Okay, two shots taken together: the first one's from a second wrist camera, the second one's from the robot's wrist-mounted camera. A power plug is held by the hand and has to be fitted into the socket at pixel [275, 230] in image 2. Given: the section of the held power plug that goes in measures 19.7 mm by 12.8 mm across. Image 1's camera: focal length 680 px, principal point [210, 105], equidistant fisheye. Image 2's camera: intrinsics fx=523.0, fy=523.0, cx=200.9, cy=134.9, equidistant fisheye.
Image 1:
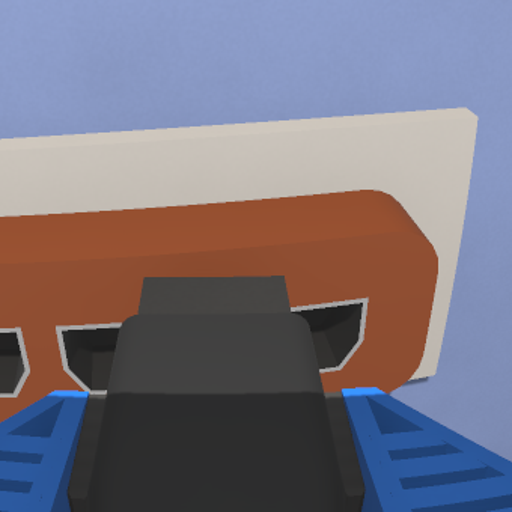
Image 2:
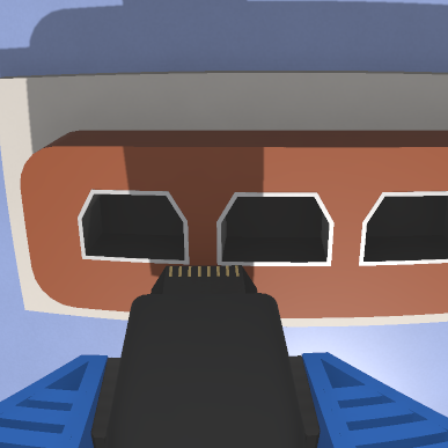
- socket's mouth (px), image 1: [130, 358]
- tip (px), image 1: [214, 313]
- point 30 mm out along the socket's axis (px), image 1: [137, 509]
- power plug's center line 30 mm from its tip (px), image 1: [215, 463]
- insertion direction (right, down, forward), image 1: [-0.12, -0.34, 0.93]
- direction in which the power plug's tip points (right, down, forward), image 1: [0.00, -0.28, 0.96]
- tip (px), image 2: [204, 294]
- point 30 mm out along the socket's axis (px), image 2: [277, 317]
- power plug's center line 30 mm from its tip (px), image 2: [205, 408]
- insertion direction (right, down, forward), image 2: [0.12, -0.22, 0.97]
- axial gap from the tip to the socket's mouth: 0.0046 m
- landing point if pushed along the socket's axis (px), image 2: [206, 282]
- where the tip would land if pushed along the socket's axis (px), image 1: [210, 295]
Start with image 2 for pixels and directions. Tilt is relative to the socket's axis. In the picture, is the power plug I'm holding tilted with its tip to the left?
Yes
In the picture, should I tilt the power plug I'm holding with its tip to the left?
No
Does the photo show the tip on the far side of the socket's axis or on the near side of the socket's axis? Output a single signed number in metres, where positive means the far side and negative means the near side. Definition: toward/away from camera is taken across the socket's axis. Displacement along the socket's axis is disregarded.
0.0126
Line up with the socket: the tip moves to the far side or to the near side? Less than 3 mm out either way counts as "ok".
near side
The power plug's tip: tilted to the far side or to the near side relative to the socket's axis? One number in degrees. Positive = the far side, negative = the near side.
-3.0
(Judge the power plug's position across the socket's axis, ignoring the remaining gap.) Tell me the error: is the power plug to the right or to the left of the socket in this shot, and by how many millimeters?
To the left, 11.9 millimeters
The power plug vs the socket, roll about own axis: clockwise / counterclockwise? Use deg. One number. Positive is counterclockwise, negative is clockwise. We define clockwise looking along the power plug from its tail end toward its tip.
-1.0
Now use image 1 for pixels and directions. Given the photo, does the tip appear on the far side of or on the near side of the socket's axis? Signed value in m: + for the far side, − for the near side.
-0.0110
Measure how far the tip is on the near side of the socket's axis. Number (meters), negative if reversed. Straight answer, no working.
0.0110
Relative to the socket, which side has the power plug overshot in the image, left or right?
Right
